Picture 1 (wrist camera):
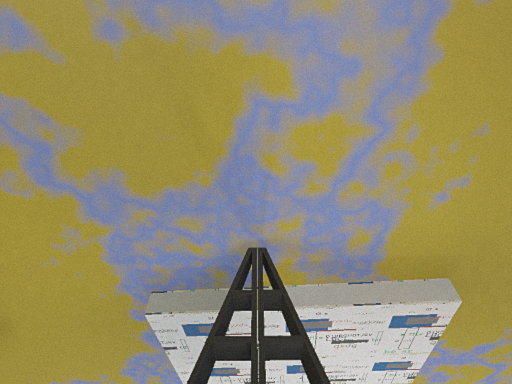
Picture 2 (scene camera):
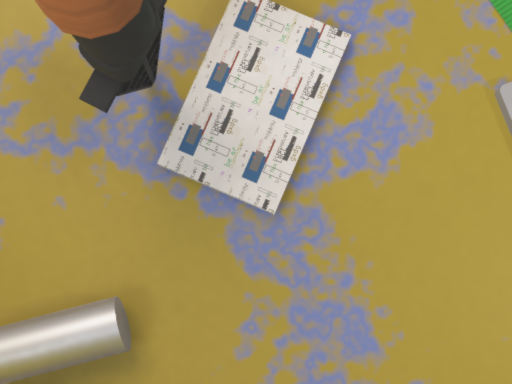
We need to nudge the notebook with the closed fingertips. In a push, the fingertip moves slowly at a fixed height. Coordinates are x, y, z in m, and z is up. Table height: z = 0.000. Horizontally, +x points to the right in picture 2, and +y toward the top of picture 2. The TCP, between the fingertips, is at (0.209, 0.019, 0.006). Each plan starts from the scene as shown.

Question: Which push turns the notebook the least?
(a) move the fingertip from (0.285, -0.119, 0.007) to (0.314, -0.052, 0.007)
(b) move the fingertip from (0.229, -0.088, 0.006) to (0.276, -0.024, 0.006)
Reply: (b)
